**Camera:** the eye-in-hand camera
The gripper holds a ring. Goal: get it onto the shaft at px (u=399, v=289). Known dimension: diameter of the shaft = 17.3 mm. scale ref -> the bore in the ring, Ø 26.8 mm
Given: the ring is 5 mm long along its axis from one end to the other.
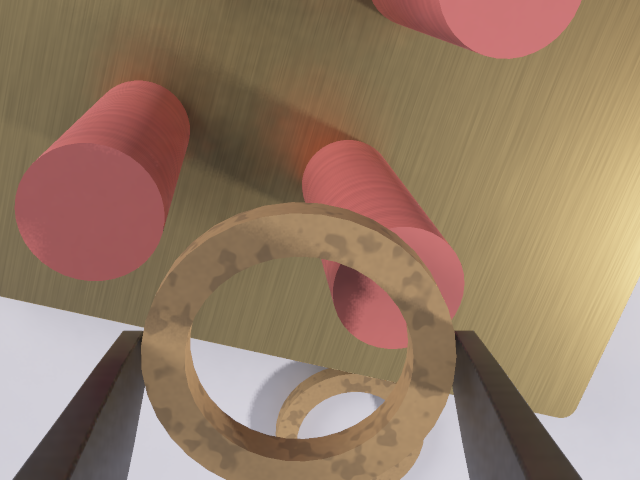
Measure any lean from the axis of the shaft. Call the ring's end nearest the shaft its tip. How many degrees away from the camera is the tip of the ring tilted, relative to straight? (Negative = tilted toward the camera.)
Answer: 3.0°

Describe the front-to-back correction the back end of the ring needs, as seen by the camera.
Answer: Leaning away from the camera

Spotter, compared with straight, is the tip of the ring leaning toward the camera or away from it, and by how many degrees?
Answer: Away from the camera, 3.0°

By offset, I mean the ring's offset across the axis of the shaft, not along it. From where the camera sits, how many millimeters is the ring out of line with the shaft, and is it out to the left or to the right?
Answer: 14.1 mm, to the left

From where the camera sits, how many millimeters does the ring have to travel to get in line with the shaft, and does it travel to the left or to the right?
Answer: 14.1 mm, to the right

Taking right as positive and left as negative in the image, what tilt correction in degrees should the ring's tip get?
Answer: -3.8°
